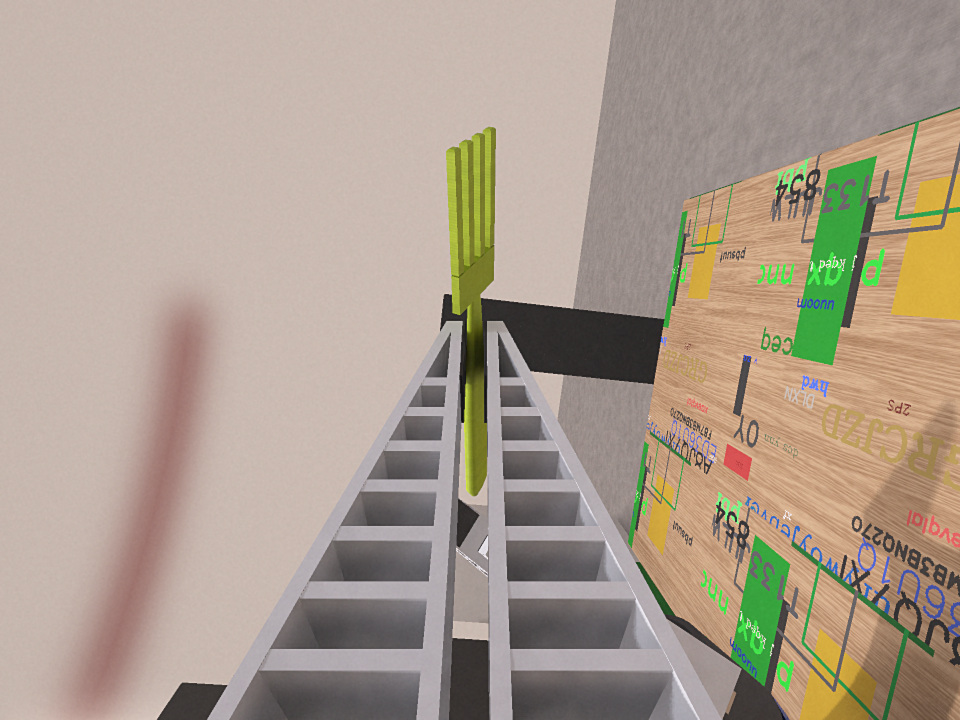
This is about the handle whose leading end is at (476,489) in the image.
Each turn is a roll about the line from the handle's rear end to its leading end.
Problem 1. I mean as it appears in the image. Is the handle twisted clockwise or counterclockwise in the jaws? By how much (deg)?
clockwise, 27°
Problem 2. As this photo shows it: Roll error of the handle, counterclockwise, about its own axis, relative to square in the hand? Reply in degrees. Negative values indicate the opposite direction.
-27
